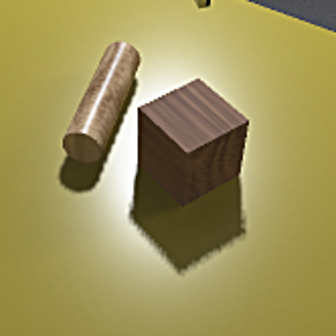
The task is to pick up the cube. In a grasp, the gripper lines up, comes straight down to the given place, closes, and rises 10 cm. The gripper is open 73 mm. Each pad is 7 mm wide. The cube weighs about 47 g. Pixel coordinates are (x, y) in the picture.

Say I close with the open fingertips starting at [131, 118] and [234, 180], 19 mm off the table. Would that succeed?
Yes
